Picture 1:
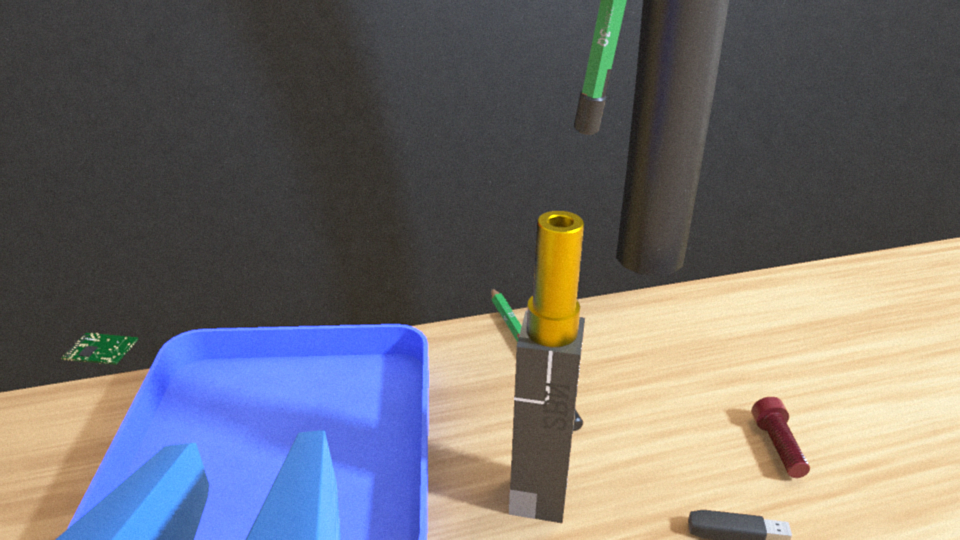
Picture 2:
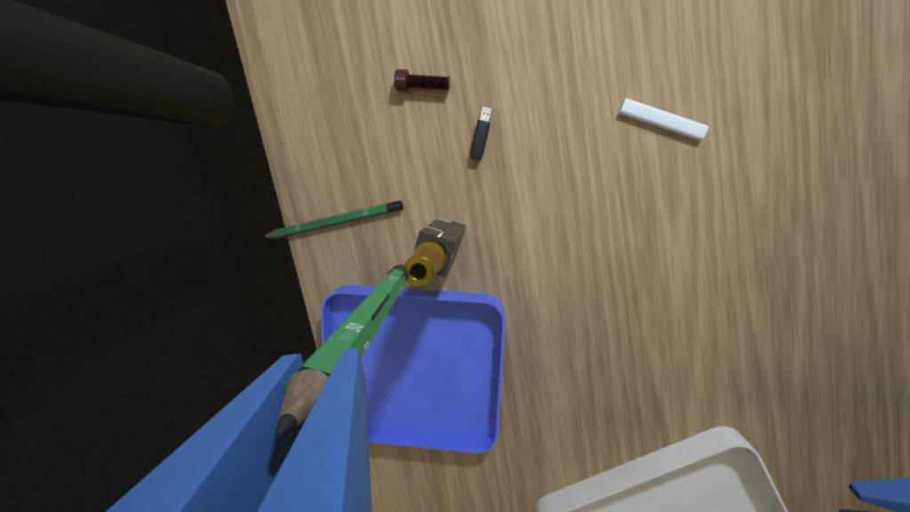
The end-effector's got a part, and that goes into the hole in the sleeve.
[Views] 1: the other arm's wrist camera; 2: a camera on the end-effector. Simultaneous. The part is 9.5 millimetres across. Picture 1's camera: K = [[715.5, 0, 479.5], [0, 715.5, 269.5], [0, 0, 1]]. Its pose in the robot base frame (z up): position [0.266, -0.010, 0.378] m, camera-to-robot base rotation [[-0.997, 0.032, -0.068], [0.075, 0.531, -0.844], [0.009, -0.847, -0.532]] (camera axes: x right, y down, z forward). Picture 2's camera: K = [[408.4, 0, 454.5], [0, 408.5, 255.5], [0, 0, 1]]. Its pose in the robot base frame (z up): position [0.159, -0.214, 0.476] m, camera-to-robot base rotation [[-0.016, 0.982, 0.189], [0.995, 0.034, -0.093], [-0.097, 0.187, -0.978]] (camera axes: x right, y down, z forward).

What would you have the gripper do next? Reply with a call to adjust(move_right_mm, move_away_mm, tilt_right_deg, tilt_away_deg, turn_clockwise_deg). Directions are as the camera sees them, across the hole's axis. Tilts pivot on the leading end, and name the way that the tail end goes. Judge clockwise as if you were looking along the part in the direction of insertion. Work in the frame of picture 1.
adjust(-6.6, -3.7, -6, 5, 0)
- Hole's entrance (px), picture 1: (560, 221)
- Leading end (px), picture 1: (585, 129)
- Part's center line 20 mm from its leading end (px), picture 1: (596, 79)
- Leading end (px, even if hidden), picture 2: (400, 273)
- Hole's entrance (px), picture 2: (418, 271)
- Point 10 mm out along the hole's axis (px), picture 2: (414, 275)
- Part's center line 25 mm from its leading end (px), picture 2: (393, 282)
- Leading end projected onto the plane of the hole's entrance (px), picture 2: (414, 259)
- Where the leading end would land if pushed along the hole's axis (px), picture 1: (577, 218)
